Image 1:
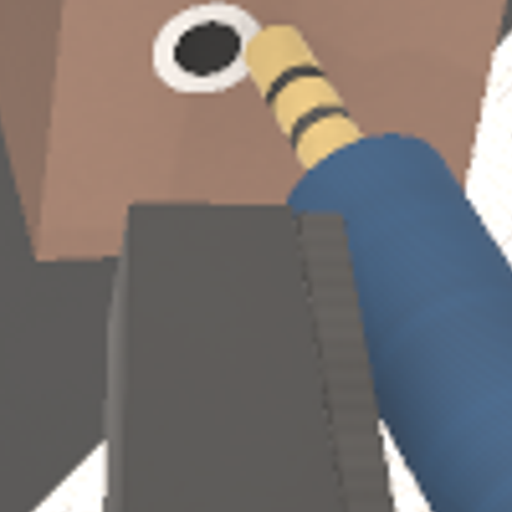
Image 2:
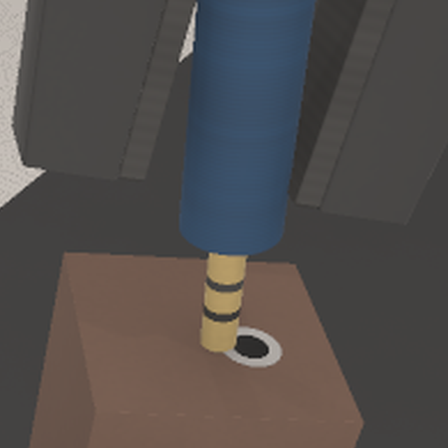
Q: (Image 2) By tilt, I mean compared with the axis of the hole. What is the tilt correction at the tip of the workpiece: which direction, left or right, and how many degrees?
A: Left, 7°
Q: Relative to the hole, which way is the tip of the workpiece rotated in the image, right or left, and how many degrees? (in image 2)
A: Right, 7 degrees
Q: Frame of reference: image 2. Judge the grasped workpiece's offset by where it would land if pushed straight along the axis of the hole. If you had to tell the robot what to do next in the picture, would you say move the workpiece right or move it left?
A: I'd say move it right.
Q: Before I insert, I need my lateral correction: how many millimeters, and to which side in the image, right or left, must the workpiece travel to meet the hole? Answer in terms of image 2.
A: 3.1 mm, right
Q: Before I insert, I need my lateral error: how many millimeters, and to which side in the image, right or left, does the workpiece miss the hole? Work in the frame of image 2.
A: 3.1 mm, left
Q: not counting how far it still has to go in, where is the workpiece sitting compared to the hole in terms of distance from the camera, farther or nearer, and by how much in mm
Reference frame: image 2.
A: nearer, 1.6 mm
